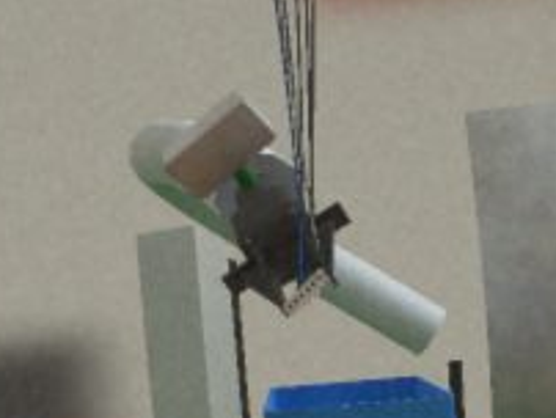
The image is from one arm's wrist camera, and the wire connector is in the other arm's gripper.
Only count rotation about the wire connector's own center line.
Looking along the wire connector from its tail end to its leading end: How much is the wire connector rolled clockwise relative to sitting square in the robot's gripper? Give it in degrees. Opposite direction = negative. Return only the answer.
13
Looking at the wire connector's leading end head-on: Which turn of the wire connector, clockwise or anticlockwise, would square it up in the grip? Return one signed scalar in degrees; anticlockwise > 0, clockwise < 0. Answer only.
-13
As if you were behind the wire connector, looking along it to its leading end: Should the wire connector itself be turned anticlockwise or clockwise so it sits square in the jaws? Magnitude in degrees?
anticlockwise, 13°
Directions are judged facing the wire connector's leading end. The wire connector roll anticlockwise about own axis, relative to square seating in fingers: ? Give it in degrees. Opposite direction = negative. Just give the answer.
13
